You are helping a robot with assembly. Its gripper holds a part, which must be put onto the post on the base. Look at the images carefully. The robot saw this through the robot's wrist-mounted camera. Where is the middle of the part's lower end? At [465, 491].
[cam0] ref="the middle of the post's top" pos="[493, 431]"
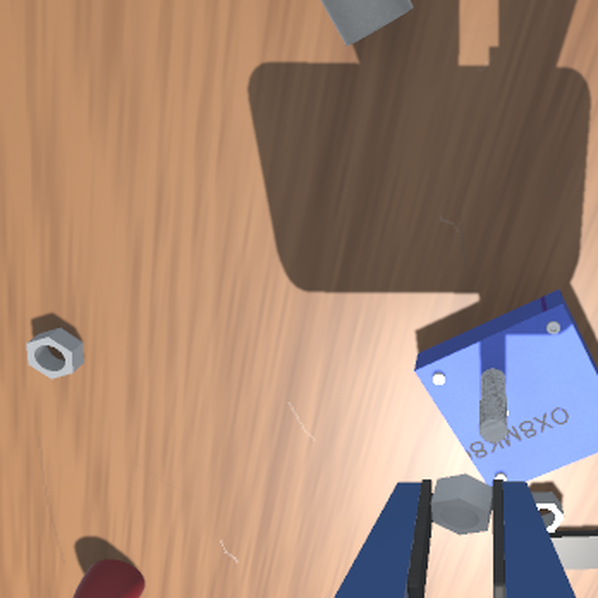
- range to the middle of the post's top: 18.6 cm
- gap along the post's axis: 30.4 mm
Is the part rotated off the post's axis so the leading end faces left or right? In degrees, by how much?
9° right
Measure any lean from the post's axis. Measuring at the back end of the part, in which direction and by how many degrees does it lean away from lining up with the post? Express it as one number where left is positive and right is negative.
+9°
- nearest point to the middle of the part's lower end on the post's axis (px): [493, 505]
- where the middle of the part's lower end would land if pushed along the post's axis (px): [469, 418]
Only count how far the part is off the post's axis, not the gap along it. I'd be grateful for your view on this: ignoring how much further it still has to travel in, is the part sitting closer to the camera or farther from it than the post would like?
closer
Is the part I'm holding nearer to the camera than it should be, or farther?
It's nearer than it should be.
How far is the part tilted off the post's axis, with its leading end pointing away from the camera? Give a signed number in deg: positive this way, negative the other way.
-17
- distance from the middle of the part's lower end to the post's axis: 7.6 mm
